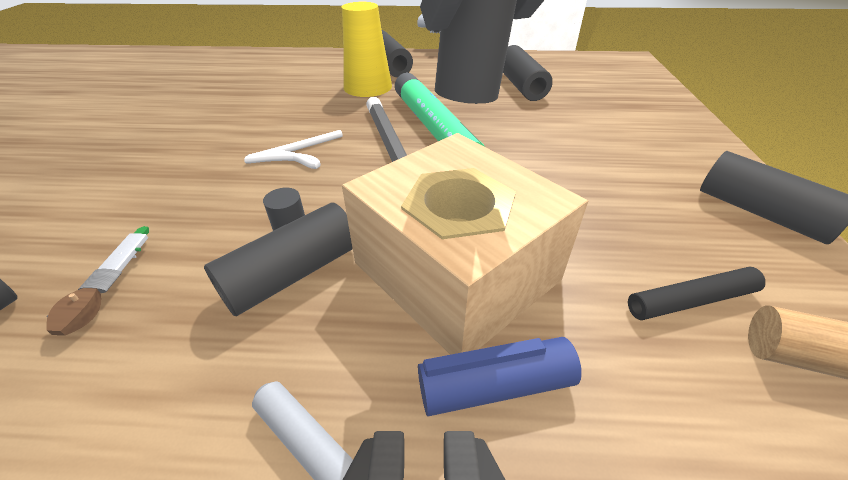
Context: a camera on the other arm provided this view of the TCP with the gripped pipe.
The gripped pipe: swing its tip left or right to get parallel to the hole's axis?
right
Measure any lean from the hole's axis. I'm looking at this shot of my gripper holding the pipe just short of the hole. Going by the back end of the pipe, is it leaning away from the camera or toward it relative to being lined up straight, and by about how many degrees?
Away from the camera, 6°
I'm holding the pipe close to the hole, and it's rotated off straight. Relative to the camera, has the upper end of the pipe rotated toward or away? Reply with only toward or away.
away
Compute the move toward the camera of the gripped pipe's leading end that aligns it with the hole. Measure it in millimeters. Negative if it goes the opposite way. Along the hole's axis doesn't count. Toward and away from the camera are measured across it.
26.6
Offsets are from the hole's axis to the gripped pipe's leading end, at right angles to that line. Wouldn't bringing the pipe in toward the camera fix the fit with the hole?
Yes
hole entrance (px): (459, 198)
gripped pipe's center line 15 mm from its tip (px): (473, 45)
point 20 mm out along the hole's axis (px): (463, 145)
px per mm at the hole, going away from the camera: 1.8
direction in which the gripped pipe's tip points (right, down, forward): [-0.09, 0.80, 0.60]
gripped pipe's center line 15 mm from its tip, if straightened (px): (469, 46)
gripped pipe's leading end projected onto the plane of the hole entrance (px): (462, 156)
